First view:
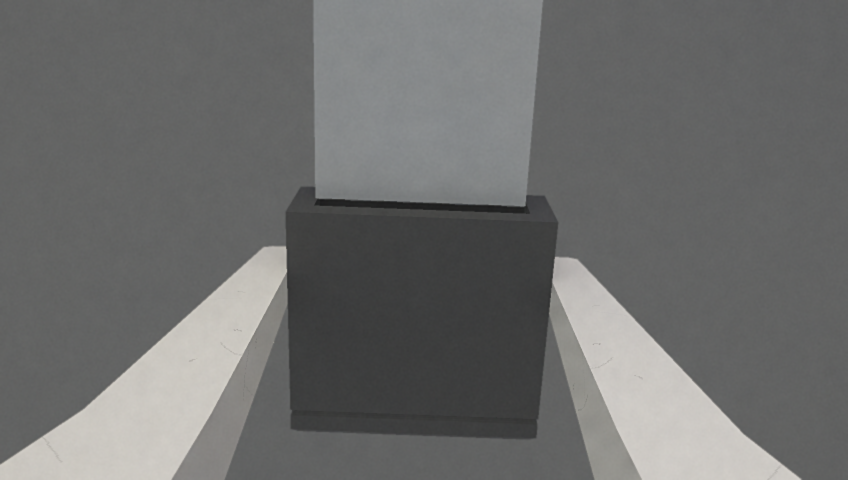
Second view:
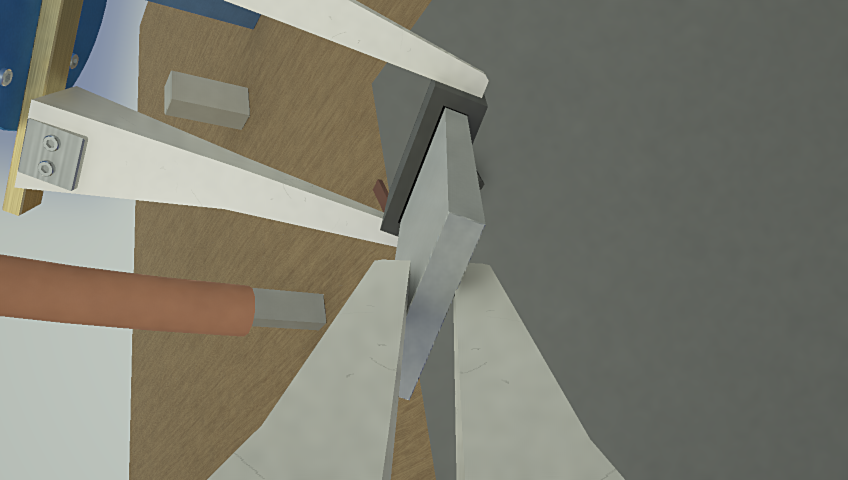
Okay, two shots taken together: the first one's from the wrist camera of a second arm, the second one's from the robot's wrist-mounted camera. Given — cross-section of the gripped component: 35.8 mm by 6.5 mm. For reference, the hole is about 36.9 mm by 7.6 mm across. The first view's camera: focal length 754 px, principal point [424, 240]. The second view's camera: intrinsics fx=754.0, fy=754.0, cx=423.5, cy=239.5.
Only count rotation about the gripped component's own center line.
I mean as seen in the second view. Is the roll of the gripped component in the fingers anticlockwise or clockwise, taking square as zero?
Clockwise
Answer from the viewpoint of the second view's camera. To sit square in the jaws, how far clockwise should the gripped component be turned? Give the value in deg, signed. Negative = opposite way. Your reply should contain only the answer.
-18.9
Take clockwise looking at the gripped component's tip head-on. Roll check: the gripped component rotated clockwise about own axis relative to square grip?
No
